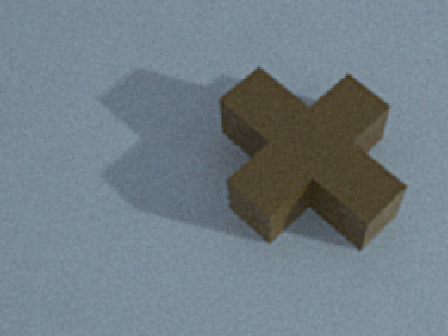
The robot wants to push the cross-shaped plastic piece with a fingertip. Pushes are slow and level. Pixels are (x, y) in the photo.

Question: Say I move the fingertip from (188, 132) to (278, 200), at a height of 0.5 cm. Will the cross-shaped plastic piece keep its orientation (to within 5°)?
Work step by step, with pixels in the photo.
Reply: In the photo, it goes mostly right.
The center of mass is at (309, 157). Projected to the push's height, it's at (308, 167).
The push's line passes below the center of mass.
Pushing right, below the center of mass, turns it counterclockwise.
Answer: No.
